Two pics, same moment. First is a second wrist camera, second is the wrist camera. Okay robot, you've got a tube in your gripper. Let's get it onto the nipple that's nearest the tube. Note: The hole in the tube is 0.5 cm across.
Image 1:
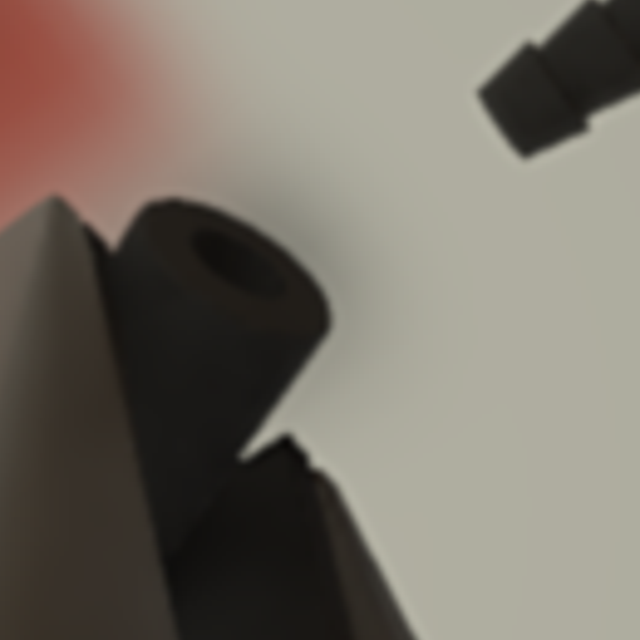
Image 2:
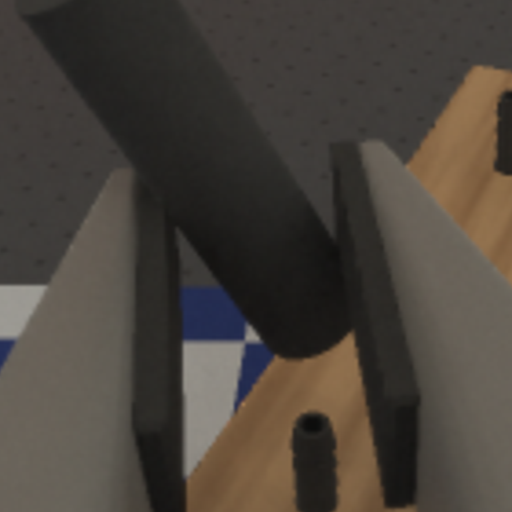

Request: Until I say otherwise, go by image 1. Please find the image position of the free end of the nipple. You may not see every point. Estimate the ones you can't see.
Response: (500, 125)
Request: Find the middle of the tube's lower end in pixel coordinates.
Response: (238, 263)
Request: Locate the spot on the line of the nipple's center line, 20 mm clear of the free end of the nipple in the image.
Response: (127, 381)
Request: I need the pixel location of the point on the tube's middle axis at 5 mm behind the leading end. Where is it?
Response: (183, 347)
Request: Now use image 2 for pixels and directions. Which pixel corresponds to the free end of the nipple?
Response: (312, 424)
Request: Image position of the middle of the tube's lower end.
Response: (314, 316)
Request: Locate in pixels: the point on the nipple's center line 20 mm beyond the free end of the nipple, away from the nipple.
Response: (302, 267)
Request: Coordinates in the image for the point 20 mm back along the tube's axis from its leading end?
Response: (207, 160)
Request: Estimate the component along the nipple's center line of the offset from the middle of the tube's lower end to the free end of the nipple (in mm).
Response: 12.8
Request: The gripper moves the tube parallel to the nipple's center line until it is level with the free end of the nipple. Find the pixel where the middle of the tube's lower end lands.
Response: (320, 412)
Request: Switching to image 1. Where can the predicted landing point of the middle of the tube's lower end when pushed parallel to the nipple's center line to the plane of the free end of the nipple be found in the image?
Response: (481, 94)
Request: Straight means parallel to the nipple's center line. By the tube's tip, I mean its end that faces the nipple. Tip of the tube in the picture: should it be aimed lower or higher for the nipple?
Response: lower
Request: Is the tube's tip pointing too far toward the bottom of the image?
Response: No
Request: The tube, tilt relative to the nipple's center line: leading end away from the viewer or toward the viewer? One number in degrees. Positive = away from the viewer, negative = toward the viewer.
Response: -11
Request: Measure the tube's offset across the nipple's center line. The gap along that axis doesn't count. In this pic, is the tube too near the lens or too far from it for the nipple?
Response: Too far
